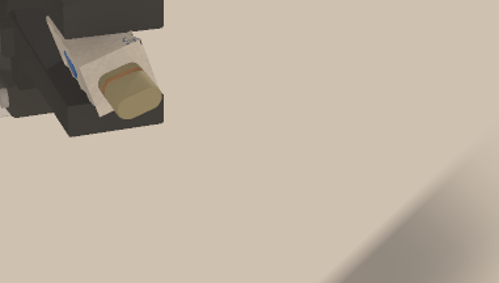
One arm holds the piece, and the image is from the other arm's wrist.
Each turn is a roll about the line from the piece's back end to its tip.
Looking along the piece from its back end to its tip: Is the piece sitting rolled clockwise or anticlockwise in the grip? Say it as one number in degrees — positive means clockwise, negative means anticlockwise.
19
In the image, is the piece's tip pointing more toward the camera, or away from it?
Toward
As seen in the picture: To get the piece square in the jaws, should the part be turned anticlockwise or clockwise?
Clockwise
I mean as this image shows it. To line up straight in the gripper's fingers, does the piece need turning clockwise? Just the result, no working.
Yes
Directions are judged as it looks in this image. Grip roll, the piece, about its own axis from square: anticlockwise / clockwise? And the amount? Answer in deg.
Anticlockwise, 19°
